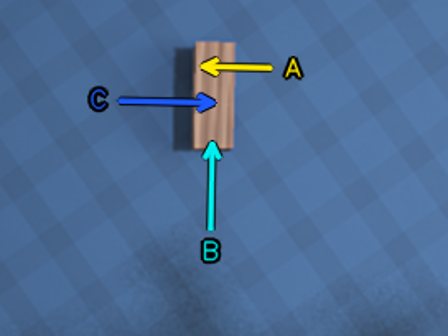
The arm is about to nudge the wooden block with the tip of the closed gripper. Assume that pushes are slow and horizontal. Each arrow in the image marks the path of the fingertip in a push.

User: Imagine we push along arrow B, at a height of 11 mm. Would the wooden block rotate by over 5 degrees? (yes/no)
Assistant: no
